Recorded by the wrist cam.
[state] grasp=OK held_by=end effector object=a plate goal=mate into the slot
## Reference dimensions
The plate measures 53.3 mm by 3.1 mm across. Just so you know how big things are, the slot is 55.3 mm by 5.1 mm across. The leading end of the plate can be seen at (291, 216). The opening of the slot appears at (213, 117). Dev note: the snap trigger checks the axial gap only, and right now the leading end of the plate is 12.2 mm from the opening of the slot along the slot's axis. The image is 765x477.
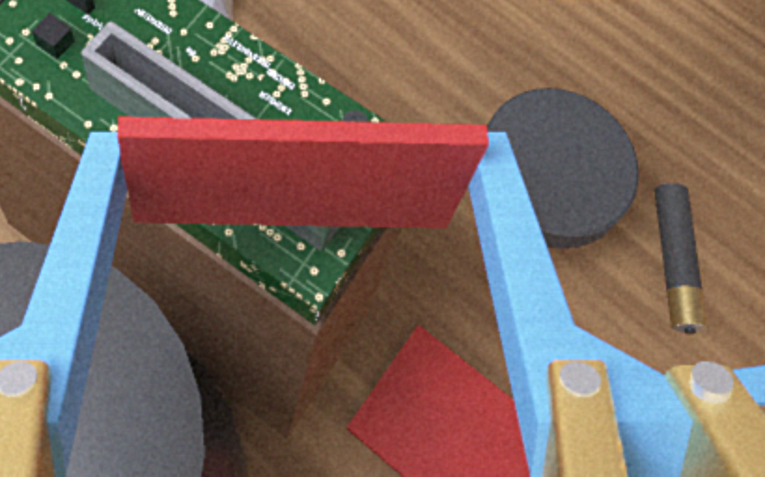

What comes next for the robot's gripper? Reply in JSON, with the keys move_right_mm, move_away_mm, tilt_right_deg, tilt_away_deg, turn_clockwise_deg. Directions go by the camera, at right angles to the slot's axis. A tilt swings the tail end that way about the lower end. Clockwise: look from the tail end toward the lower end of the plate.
{"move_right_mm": -15.0, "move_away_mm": 23.0, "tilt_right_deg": 0, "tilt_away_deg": 0, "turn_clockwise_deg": 35}

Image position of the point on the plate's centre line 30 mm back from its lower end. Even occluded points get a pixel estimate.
(301, 147)

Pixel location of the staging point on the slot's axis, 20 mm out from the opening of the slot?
(212, 70)

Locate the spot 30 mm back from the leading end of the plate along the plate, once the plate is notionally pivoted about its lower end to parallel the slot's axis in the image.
(301, 147)

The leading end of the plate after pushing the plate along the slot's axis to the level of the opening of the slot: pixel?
(287, 240)

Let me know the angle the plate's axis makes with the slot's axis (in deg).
0°
